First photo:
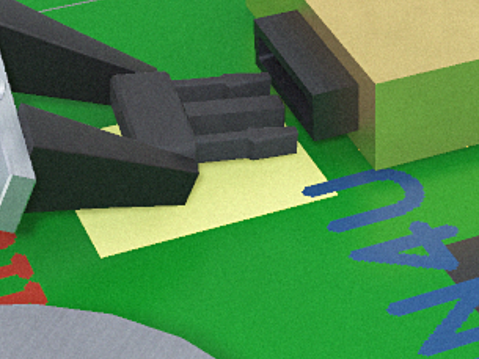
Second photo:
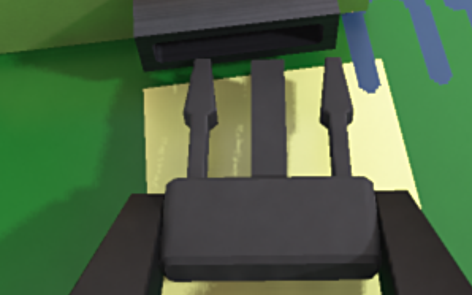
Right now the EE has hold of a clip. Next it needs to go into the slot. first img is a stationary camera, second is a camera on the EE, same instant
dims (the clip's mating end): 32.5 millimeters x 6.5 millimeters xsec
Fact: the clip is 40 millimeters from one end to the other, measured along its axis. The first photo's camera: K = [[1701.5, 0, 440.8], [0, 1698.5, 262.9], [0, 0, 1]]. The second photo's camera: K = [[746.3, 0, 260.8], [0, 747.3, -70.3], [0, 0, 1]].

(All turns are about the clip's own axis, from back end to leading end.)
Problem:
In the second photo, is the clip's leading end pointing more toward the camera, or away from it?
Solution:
Away

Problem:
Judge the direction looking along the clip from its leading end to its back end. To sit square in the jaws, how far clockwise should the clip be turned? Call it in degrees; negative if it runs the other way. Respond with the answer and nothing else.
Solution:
0
